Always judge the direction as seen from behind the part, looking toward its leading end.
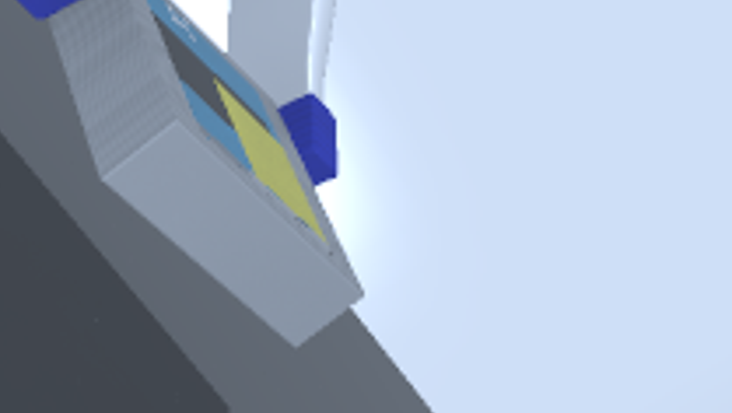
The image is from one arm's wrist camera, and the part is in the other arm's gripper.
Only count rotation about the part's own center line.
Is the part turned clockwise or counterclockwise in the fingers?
clockwise
